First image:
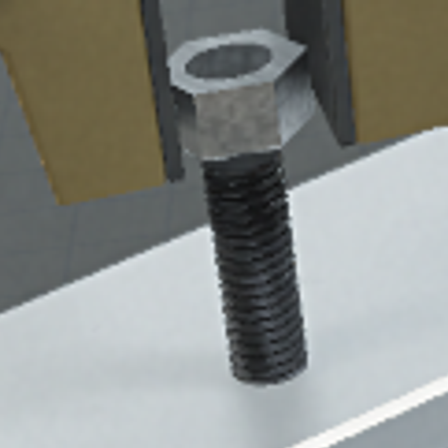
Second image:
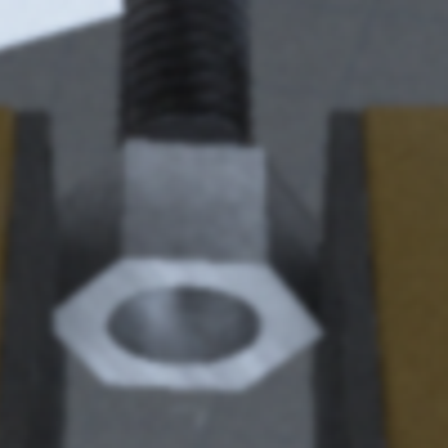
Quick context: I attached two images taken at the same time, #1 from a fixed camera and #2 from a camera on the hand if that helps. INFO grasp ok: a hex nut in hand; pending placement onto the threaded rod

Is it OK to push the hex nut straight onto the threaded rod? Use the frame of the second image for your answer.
Yes. It's lined up and straight, so guide it straight on.
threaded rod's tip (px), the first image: (241, 154)
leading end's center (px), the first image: (238, 129)
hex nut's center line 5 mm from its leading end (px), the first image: (229, 62)
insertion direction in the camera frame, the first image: [0.17, 0.80, 0.58]
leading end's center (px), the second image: (184, 205)
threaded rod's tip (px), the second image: (184, 161)
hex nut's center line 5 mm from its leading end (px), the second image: (184, 324)
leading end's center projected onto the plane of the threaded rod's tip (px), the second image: (184, 162)
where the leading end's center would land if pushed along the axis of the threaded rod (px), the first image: (241, 154)
